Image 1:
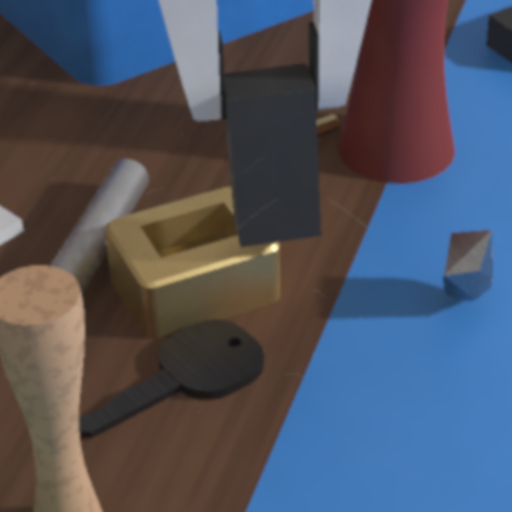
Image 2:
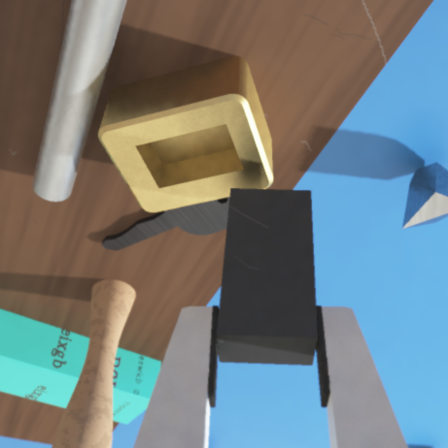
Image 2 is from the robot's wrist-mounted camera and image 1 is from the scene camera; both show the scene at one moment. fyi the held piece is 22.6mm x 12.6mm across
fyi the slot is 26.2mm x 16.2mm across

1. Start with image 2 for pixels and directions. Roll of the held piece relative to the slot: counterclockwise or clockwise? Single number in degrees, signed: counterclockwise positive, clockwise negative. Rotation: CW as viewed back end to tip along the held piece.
-16
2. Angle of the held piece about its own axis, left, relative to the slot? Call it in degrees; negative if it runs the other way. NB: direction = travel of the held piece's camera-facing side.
-16
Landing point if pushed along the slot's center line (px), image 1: [277, 246]
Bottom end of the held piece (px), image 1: [277, 228]
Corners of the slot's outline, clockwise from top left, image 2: [135, 146], [226, 123], [243, 169], [158, 188]
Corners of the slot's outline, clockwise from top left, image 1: [139, 226], [223, 202], [246, 232], [160, 258]
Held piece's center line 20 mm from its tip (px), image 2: [268, 257]
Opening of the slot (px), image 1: [193, 229]
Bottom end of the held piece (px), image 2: [270, 205]
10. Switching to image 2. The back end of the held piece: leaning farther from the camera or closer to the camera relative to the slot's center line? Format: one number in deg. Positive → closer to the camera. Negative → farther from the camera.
-1
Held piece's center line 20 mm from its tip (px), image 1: [273, 170]
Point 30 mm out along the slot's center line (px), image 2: [181, 236]
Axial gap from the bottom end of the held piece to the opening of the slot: 6.5 mm
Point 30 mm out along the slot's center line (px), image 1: [187, 142]
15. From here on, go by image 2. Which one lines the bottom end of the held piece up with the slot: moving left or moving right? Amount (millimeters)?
23.2 mm left
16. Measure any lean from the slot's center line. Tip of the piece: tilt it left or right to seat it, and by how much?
Left by 2°
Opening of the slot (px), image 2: [190, 158]
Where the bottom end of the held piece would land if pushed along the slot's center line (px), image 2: [269, 189]
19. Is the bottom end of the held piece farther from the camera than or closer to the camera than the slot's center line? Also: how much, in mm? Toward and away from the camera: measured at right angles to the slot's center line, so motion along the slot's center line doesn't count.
10.7 mm farther
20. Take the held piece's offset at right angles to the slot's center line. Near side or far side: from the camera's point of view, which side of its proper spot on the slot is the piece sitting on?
Far side
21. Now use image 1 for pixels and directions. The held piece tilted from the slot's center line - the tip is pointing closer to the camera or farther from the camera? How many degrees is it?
1° farther
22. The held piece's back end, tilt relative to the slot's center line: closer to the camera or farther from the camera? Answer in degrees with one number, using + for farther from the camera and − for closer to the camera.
-1
